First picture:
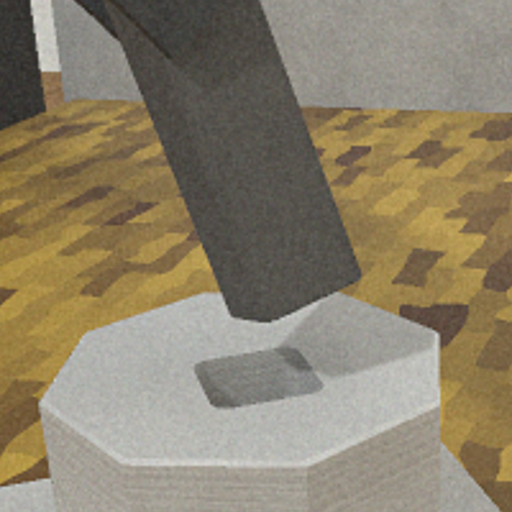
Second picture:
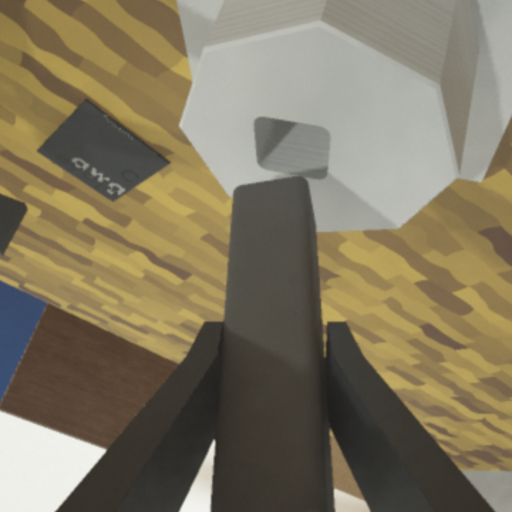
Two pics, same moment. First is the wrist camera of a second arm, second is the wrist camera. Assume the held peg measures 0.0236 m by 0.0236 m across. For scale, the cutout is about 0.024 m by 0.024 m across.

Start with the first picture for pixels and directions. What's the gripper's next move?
Tilt the held peg's rear end 17° right and 11° toward the camera, pivoting on its leading end. Twist it 11° clockwise, as seen from its rear end. Shift the held peg 9.2 mm left and 1.1 mm toward the camera. Then slide it straight in.

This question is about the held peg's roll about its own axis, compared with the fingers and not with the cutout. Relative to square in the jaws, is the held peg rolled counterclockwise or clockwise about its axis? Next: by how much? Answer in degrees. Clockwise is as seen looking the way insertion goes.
Counterclockwise, 11°
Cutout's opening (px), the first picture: (256, 376)
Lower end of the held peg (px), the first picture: (295, 298)
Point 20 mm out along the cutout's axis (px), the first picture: (250, 289)
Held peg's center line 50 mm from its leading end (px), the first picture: (205, 66)
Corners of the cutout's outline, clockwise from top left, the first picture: (190, 363), (295, 344), (328, 390), (213, 411)
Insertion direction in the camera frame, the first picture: [0.07, 0.91, 0.41]
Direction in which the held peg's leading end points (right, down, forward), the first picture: [0.36, 0.91, 0.21]
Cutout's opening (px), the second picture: (291, 149)
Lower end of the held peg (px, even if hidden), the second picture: (275, 209)
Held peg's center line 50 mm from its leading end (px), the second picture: (275, 332)
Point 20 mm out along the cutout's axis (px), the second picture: (275, 200)
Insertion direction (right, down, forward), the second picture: [0.25, -0.88, 0.40]
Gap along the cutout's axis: 16.8 mm
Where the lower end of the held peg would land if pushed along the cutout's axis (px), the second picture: (288, 168)
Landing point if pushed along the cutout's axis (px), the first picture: (300, 371)
